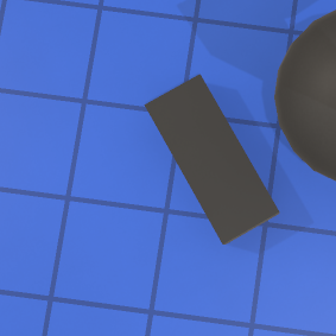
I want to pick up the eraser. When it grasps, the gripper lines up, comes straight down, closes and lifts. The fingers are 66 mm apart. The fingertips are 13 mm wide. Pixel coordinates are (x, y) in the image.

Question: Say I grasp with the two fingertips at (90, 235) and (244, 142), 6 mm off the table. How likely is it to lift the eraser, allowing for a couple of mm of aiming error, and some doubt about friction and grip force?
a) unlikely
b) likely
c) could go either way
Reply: c
